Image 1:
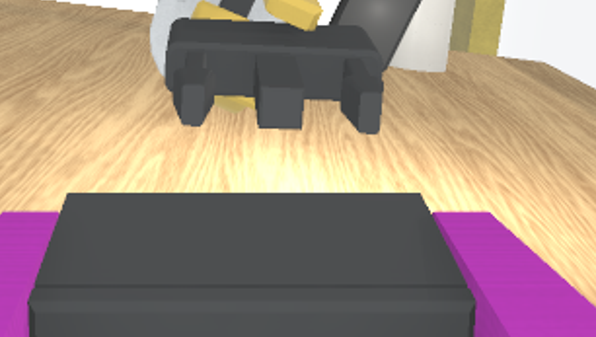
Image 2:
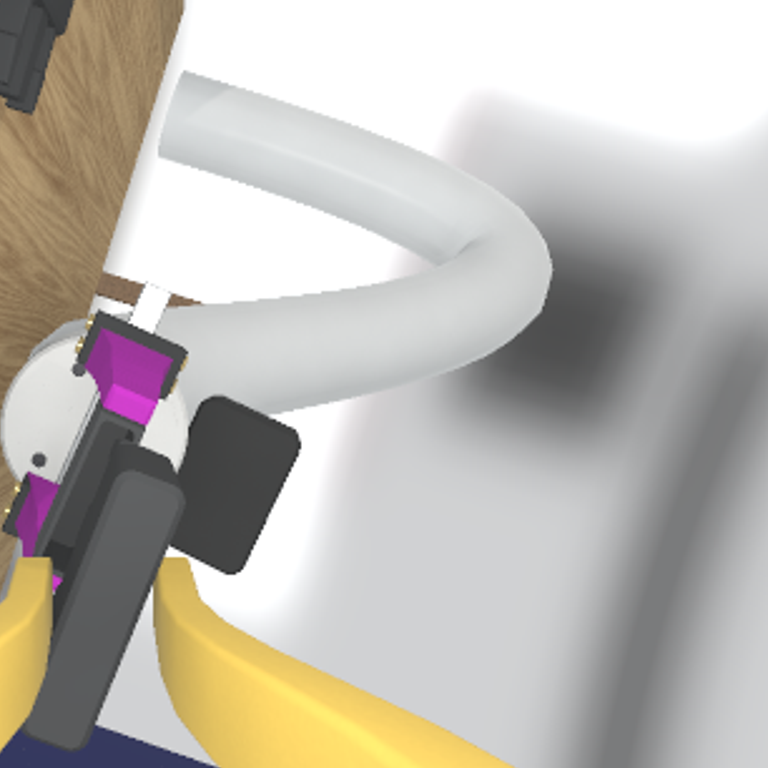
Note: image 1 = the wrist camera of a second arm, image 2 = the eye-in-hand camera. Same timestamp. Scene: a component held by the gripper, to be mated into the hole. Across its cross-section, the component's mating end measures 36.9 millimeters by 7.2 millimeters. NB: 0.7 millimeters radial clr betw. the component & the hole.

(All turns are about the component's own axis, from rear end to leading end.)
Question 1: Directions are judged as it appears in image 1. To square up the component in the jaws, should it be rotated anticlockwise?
No
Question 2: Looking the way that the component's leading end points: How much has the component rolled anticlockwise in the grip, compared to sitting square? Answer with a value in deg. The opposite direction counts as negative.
-21
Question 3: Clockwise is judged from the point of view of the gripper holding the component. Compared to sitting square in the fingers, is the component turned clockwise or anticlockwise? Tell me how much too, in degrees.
Clockwise, 21°
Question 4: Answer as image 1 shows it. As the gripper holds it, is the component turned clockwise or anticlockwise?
Anticlockwise
